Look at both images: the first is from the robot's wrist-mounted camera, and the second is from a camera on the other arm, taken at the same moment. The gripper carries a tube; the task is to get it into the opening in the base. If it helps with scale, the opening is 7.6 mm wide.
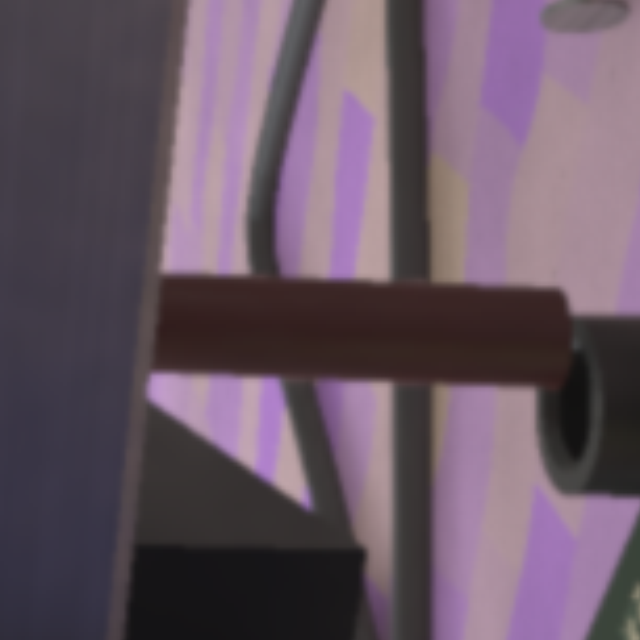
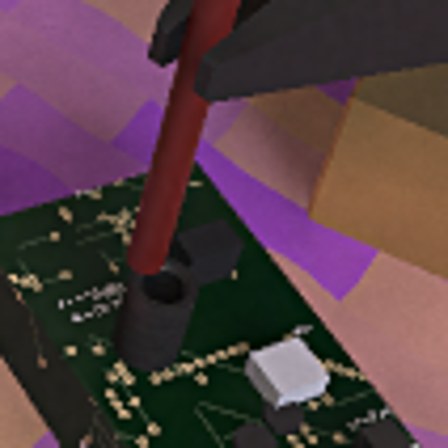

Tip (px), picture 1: [556, 338]
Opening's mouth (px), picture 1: [566, 404]
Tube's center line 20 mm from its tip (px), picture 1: [245, 326]
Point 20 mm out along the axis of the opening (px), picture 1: [262, 396]
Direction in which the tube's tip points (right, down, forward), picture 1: [1.00, 0.04, -0.01]
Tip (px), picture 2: [145, 259]
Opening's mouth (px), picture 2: [163, 283]
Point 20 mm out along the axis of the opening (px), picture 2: [189, 202]
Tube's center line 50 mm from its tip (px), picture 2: [203, 47]
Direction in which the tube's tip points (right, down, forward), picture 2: [-0.14, 0.69, 0.71]
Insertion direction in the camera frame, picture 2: [-0.16, 0.71, 0.68]
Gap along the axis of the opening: 1.6 mm
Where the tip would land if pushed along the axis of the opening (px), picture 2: [143, 265]
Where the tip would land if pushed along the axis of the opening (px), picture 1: [580, 338]
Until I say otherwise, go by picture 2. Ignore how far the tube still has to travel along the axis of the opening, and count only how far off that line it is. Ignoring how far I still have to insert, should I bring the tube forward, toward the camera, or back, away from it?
I should bring it forward.
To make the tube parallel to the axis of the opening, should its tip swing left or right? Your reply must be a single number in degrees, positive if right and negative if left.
-0.8
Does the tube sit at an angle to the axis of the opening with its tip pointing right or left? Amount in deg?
Right, 0.8 degrees
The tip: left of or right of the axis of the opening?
Left
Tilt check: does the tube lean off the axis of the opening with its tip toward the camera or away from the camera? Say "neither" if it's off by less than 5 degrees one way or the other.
neither
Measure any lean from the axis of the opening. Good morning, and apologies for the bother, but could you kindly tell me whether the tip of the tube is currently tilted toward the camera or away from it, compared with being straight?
Away
